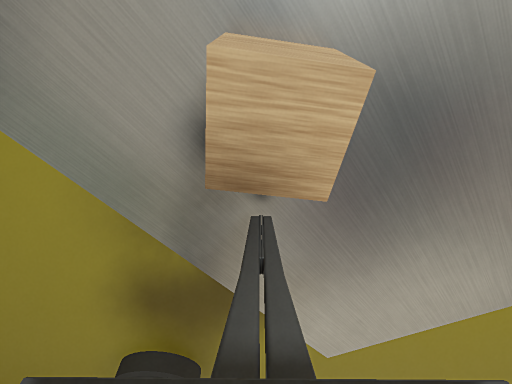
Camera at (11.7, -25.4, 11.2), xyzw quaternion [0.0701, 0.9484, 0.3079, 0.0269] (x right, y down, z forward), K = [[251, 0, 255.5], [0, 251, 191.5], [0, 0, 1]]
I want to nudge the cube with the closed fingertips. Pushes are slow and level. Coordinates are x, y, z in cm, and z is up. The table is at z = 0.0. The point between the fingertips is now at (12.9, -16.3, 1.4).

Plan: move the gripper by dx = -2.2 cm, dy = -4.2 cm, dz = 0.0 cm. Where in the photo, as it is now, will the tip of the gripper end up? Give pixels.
(298, 146)

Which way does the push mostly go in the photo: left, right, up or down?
up

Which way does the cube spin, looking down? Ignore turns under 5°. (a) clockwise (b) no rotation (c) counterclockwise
c

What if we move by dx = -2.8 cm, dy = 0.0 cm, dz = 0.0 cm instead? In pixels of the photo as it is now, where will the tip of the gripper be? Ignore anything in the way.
(314, 217)
